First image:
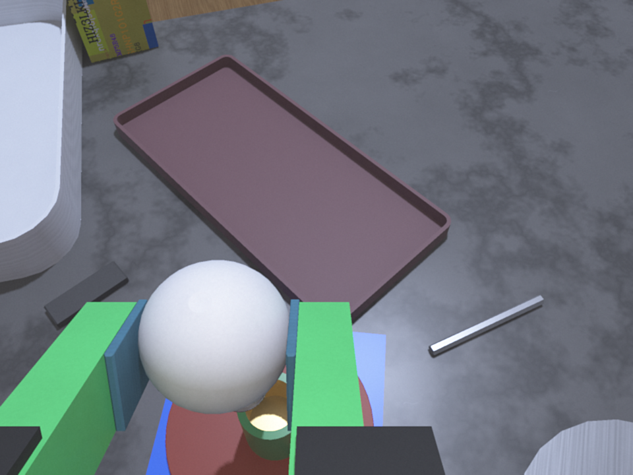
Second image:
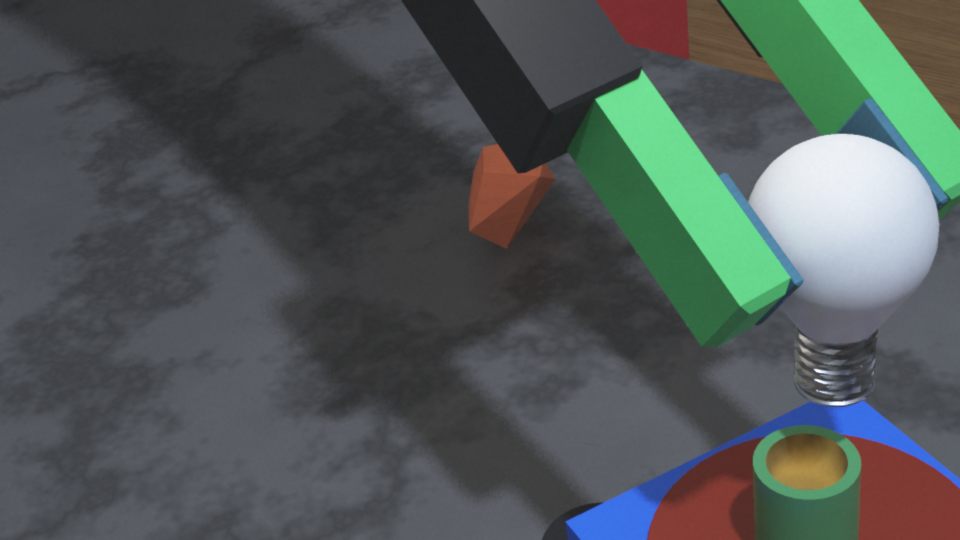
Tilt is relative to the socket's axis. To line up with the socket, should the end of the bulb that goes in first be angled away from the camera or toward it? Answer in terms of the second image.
away

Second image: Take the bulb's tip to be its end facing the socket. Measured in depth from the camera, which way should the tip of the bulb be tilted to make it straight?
Away from the camera

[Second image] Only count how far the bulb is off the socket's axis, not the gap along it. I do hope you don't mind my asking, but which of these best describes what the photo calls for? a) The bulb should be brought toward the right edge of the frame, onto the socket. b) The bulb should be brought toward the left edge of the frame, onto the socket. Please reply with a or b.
b

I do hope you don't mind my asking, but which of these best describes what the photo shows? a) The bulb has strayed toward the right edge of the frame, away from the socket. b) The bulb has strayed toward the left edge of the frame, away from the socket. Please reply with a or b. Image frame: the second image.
a

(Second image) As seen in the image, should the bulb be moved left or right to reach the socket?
Left

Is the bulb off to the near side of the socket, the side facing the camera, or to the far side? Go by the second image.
far

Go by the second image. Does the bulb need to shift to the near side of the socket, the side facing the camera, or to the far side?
near
